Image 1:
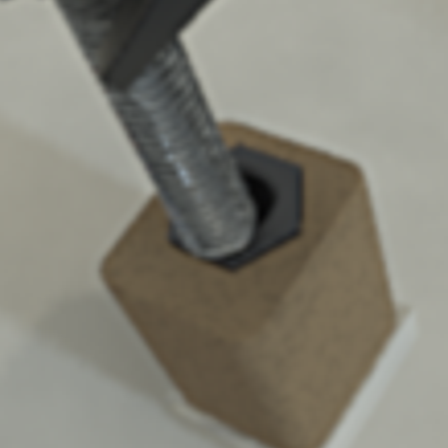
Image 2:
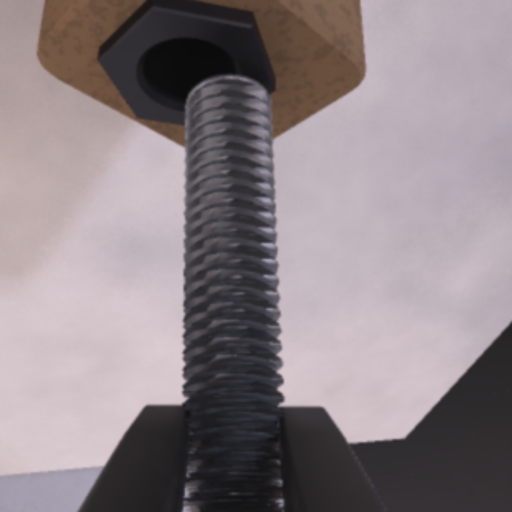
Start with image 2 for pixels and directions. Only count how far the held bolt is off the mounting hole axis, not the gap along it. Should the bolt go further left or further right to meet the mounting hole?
left

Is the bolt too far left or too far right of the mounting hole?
right

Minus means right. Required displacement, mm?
7.3 mm

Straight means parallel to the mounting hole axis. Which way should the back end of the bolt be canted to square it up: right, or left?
It should be canted left.

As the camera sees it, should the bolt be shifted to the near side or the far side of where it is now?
the near side
